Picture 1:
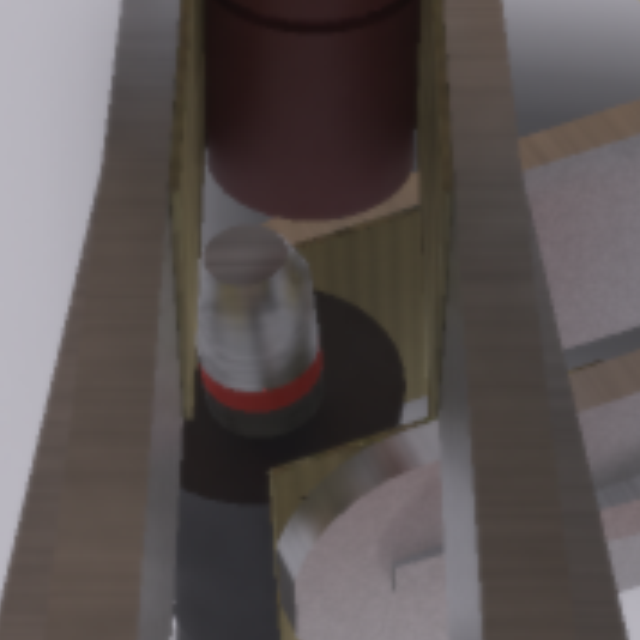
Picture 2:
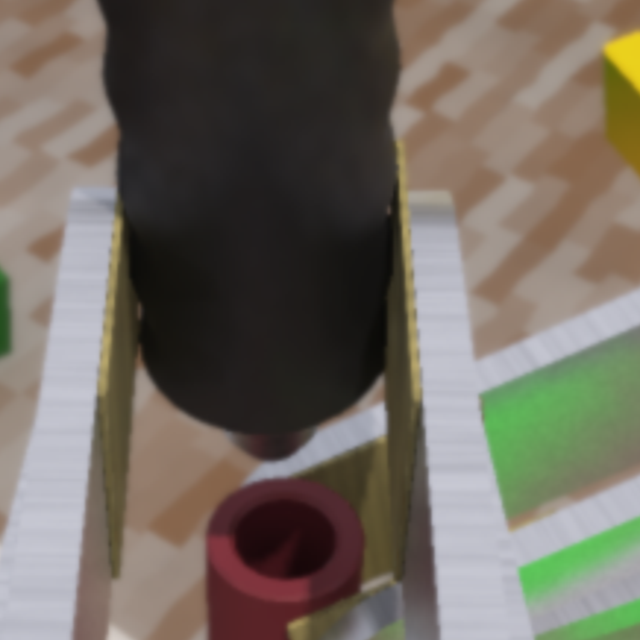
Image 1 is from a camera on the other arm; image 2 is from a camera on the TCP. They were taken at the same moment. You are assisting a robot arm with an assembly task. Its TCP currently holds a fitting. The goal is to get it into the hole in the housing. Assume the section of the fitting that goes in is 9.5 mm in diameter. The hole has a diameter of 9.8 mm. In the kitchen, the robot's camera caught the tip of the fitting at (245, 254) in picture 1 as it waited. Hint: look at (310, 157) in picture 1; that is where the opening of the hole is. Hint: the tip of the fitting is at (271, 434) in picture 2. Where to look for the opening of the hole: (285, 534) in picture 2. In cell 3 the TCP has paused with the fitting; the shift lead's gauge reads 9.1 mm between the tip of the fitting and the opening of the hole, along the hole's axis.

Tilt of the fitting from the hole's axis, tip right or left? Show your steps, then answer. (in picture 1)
Tip at (245, 254)
20 mm back along its center line: (270, 427)
If it were straight, that would be at (246, 444)
The difference has a component of 23.9 px right
At about 12.45 px/mm, that's 23.9 / 12.45 = 1.9 mm
Its back end leans asin(1.9 / 20) = 5° that way, so its tip points left
=> Left
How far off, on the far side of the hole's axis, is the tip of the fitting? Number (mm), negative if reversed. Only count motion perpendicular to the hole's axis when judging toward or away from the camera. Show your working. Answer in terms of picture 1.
Picture 1: tip at (245, 254), hole at (310, 157)
Picture 2: tip at (271, 434), hole at (285, 534)
Let g be the gap along the axis, d the offset away from picture 1's camera, and s the offset to the right in picture 1
s ≈ -4.8 mm
In picture 1 it looks 7.3 mm out along the axis: 0.78 g - 0.62 d - 0.01 s = 7.3
In picture 2 it looks -1.6 mm across the axis (right is positive): -0.92 d + 0.39 s = -1.6
Solving: g = 9.1 mm, d = -0.3 mm
=> -0.3
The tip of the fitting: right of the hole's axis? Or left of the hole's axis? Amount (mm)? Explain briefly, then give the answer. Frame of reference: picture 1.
Tip at (245, 254), hole at (310, 157)
Gap along the axis ≈ 9.1 mm
Pushed straight in, it lands at (244, 159)
Its miss has a component of 66.0 px left
Scale that way ≈ 13.71 px/mm
Offset = 66.0 / 13.71 = 4.8 mm
=> 4.8 mm left
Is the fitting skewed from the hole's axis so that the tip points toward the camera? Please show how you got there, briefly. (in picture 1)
Tip at (245, 254)
20 mm back along its center line: (270, 427)
If it were straight, that would be at (246, 444)
The difference has a component of 16.1 px away from the camera
At about 9.08 px/mm, that's 16.1 / 9.08 = 1.8 mm
Its back end leans asin(1.8 / 20) = 5° that way, so its tip points toward the camera
=> Yes
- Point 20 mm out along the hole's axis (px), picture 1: (307, 359)
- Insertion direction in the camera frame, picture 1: [0.01, -0.84, -0.55]
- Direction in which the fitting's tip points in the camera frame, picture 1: [-0.09, -0.78, -0.62]
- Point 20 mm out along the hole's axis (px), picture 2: (290, 388)
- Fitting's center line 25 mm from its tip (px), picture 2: (261, 259)
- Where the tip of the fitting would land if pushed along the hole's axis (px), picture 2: (269, 497)
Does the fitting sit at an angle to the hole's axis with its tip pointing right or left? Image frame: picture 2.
Right
